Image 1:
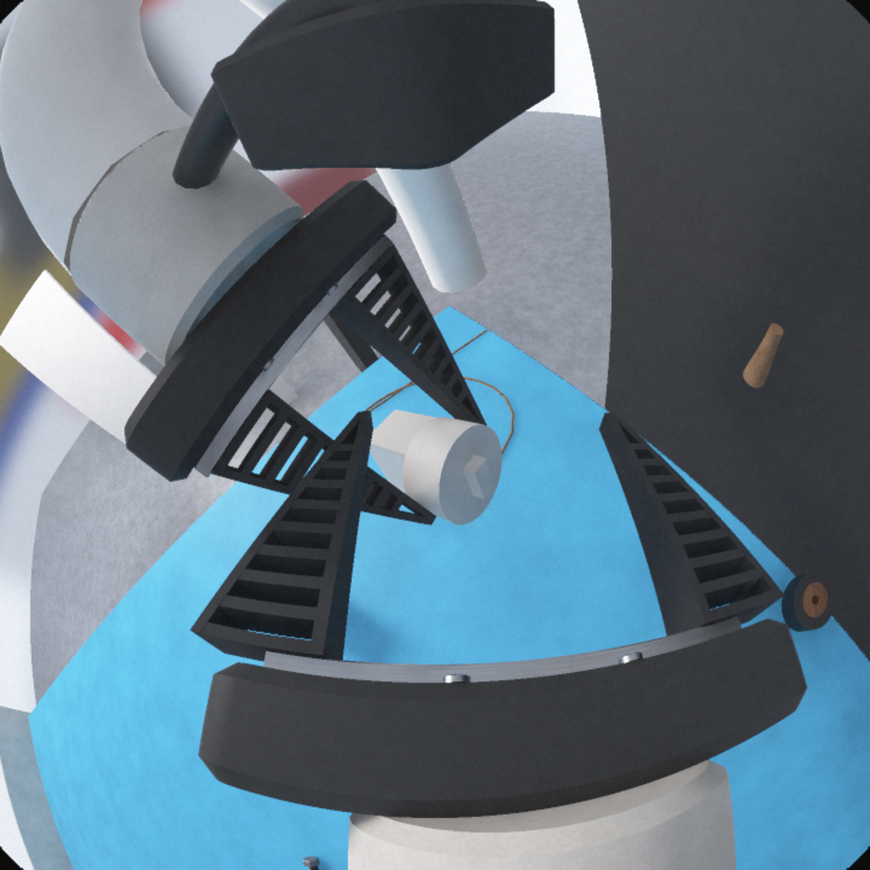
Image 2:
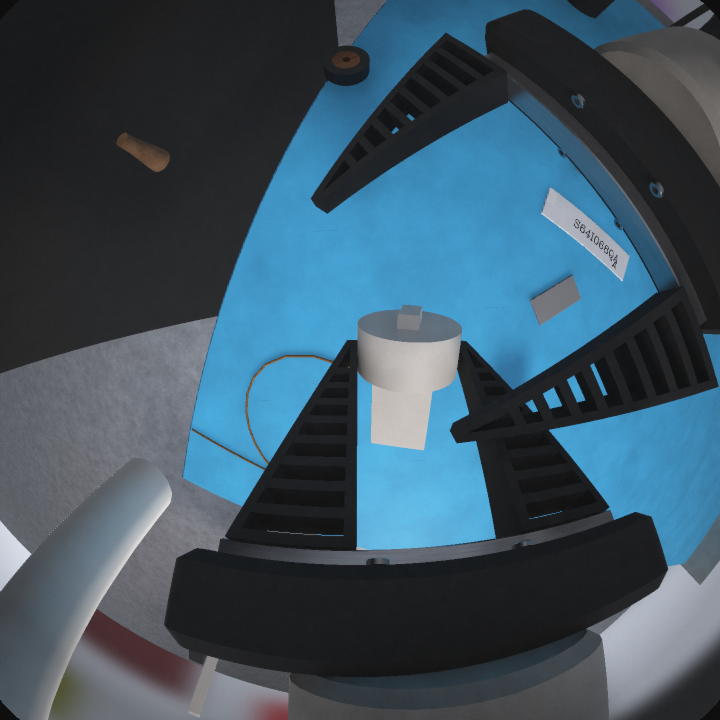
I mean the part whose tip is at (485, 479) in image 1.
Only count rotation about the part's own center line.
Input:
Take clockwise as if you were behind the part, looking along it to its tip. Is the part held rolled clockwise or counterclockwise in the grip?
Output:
Counterclockwise
